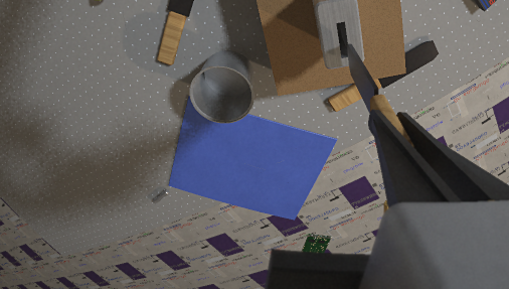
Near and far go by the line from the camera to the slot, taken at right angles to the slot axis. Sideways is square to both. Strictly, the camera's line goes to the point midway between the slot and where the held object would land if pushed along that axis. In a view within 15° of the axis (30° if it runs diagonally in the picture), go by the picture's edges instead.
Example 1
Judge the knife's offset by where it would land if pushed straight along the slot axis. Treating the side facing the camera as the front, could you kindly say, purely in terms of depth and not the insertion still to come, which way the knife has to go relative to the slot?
Toward the front
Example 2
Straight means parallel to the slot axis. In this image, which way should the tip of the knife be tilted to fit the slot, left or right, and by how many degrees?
Right, 4 degrees
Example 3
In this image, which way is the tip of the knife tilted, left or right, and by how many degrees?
Left, 4 degrees
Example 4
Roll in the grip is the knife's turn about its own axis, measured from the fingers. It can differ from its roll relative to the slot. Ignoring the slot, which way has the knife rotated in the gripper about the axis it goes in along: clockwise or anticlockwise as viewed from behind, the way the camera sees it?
anticlockwise
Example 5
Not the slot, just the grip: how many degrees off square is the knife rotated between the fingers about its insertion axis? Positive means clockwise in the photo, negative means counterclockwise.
-17°
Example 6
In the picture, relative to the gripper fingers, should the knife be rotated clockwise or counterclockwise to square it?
It should be rotated clockwise.
